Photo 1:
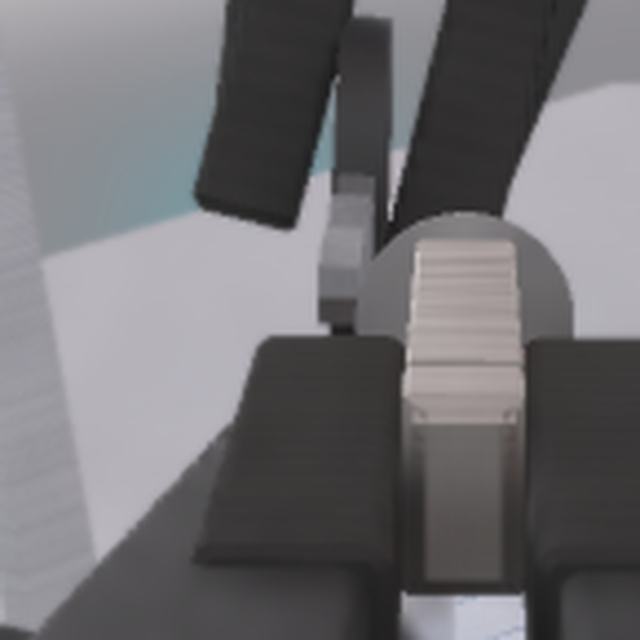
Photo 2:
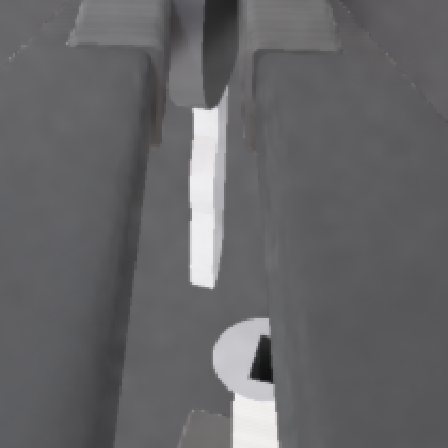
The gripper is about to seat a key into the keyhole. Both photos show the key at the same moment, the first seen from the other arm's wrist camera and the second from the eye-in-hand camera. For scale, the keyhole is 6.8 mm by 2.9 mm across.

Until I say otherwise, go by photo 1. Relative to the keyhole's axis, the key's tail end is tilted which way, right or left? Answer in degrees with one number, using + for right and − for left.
0
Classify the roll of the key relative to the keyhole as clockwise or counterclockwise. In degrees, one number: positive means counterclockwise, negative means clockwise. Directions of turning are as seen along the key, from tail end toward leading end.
2
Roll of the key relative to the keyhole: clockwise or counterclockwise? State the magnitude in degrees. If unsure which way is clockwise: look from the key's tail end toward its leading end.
Counterclockwise, 2°
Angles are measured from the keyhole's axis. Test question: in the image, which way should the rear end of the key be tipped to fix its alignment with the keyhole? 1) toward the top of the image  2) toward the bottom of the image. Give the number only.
1
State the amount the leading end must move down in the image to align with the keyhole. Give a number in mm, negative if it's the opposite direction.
-0.1
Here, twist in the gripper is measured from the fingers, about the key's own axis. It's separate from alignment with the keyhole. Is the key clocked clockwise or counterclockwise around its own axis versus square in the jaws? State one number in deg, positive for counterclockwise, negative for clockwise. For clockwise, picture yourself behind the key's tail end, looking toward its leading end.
-12
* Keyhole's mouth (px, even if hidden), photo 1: (464, 319)
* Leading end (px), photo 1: (338, 282)
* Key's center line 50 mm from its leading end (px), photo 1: (367, 167)
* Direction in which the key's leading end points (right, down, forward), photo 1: [-0.01, 0.10, -1.00]
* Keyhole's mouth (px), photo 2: (267, 359)
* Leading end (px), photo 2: (204, 279)
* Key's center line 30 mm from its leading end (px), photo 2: (211, 52)
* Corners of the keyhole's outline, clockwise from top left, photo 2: (260, 334), (285, 340), (273, 384), (247, 378)
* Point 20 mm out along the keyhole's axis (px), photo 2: (273, 224)
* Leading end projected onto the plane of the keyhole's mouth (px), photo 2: (203, 343)
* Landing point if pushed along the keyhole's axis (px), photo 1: (330, 321)
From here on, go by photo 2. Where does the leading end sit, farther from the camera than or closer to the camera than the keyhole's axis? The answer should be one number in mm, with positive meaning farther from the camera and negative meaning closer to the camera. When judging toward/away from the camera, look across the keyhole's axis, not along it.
1.7
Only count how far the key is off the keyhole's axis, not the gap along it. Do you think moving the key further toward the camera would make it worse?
No
